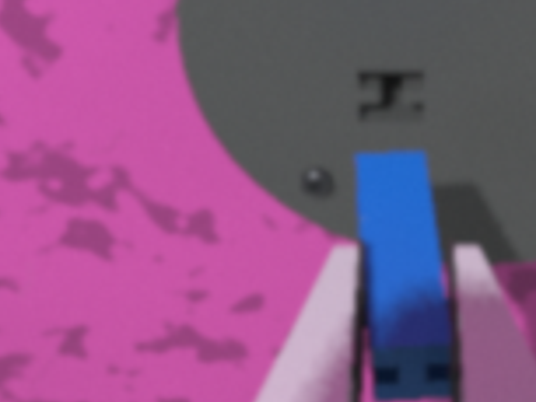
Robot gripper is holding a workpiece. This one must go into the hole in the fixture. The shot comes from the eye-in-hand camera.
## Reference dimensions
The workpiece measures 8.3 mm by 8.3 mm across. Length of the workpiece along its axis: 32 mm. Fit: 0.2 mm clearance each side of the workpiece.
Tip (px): [390, 179]
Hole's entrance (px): [391, 97]
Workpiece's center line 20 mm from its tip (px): [403, 292]
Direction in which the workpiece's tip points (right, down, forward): [-0.08, -0.56, 0.83]
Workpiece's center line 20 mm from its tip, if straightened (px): [388, 297]
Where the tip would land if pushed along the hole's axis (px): [391, 97]
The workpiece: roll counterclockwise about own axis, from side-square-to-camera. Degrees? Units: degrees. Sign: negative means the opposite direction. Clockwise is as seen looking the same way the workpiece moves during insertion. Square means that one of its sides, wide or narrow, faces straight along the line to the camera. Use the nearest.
-4
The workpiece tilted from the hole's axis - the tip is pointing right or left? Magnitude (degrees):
5° left
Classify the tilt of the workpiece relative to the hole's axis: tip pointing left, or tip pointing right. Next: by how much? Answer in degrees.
5° left
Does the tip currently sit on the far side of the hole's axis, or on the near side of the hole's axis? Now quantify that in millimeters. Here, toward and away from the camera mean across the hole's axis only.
0.0 mm
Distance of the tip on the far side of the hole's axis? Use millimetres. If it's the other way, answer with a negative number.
0.0
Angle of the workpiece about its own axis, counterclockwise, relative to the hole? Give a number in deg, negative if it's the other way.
0
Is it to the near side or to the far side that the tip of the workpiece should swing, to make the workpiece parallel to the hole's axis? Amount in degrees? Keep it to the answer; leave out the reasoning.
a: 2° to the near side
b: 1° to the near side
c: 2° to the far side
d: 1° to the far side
a
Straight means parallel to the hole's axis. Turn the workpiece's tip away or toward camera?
toward
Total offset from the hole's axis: 0.0 mm
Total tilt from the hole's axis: 5°
